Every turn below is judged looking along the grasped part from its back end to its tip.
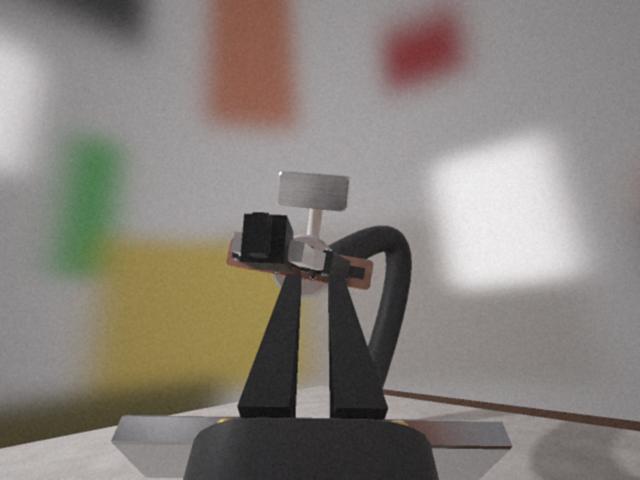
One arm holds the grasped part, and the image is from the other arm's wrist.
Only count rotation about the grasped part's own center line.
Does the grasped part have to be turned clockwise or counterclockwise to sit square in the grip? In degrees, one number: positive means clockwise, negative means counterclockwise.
-7.7
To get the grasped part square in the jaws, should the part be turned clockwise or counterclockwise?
Counterclockwise
